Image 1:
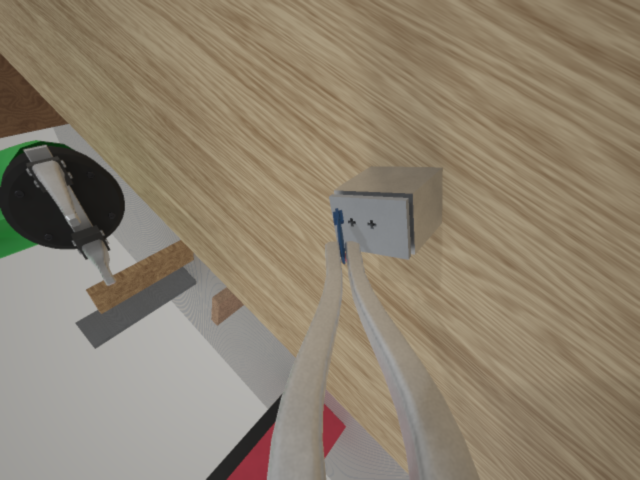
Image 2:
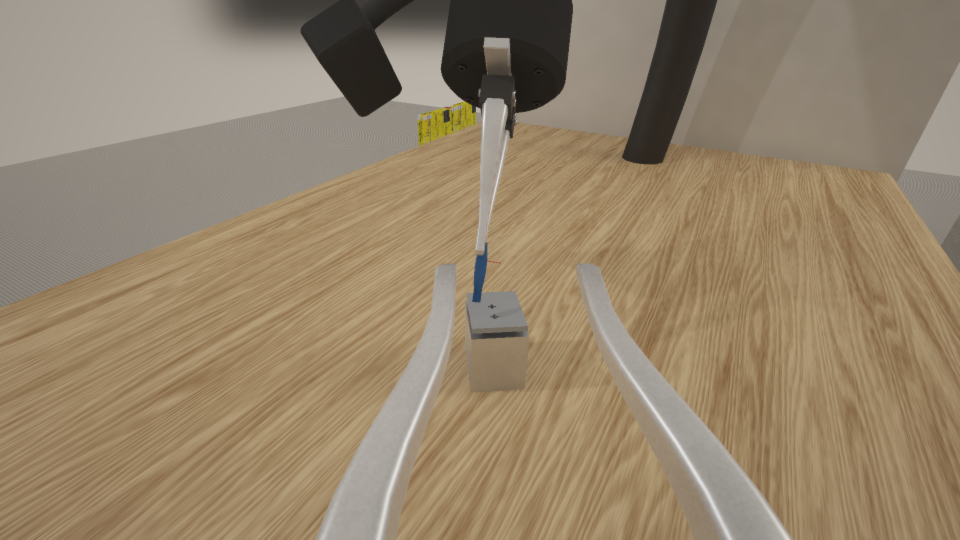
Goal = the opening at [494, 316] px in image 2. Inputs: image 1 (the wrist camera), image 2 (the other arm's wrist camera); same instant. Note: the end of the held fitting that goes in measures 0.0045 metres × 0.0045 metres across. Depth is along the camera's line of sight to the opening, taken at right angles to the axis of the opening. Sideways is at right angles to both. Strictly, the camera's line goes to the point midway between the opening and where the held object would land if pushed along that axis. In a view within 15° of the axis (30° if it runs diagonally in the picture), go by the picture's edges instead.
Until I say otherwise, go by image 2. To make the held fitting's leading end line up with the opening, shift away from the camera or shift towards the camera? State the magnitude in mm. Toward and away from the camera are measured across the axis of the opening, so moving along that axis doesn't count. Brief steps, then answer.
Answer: Image 2: leading end at (476, 302), opening at (494, 316)
Image 1: leading end at (337, 211), opening at (351, 222)
Let g be the gap along the axis, d the offset away from image 2's camera, and s the offset to the right in image 2
s ≈ -10.4 mm
In image 2 it looks 7.6 mm out along the axis: 0.85 g + 0.53 d + 0.01 s = 7.6
In image 1 it looks 1.5 mm out along the axis: 0.65 g - 0.5 d + 0.57 s = 1.5
Solving: g = 10.1 mm, d = -1.7 mm
Answer: Away, 1.7 mm
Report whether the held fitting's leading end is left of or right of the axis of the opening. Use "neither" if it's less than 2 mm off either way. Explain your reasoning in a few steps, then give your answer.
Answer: Leading end at (476, 302), opening at (494, 316)
Gap along the axis ≈ 10.2 mm
Pushed straight in, it lands at (476, 317)
Its miss has a component of 18.4 px left
Scale that way ≈ 1.78 px/mm
Offset = 18.4 / 1.78 = 10.3 mm
Answer: Left
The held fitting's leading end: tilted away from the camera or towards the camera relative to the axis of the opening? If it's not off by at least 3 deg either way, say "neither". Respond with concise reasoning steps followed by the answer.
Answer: If it were straight, the held fitting would be seen about 60° from end-on
It's seen about 94° from end-on
Its tail end leans 94 - 60 = 34° away from the camera, so its leading end points towards the camera
Answer: Towards
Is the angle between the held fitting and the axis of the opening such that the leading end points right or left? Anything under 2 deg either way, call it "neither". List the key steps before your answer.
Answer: Leading end at (476, 302)
20 mm back along its center line: (480, 266)
If it were straight, that would be at (476, 269)
The difference has a component of 3.8 px right
At about 1.83 px/mm, that's 3.8 / 1.83 = 2.1 mm
Its tail end leans asin(2.1 / 20) = 6° that way, so its leading end points left
Answer: Left
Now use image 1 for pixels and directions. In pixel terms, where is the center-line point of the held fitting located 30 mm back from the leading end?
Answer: (342, 253)
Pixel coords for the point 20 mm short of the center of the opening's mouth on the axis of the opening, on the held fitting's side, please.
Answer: (331, 241)
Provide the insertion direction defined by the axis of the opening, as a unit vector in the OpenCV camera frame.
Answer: [0.57, -0.50, 0.66]
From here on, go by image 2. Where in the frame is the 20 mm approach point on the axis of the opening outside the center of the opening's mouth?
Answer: (495, 285)
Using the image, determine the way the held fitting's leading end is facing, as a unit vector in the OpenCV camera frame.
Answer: [-0.13, 0.98, -0.13]
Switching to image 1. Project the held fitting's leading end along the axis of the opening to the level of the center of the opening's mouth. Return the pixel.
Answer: (348, 203)
